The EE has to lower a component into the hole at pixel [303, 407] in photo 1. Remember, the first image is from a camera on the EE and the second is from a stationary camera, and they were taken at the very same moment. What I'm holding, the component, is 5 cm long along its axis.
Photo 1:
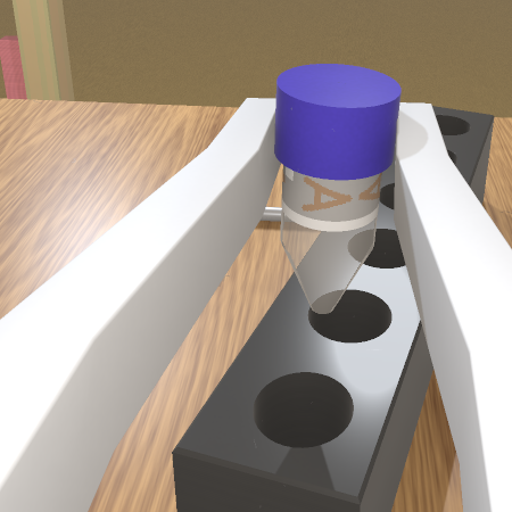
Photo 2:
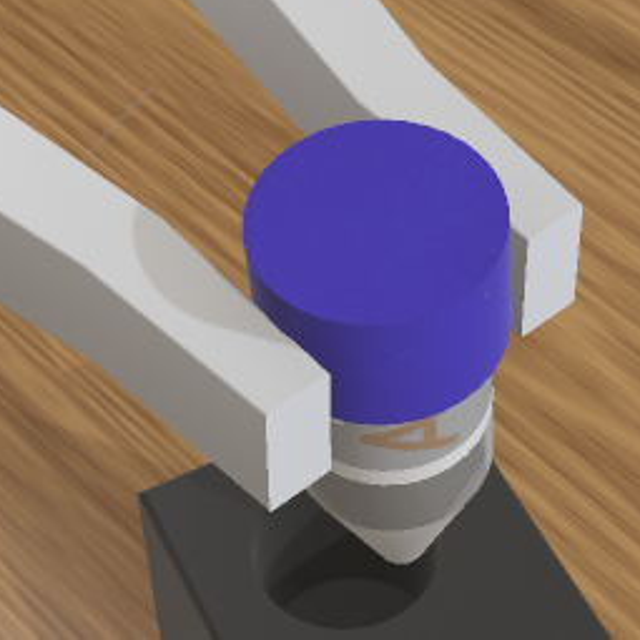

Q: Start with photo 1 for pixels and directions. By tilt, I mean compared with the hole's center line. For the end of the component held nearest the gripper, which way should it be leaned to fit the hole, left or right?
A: left
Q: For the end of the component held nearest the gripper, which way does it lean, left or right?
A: right
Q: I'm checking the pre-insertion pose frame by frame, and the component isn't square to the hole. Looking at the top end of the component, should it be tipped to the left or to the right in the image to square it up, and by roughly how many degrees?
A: To the left, about 2°
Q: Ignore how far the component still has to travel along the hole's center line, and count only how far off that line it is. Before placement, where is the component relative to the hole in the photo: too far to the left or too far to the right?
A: It's too far to the right.
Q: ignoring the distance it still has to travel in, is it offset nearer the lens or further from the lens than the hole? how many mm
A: further from the lens, 11.8 mm
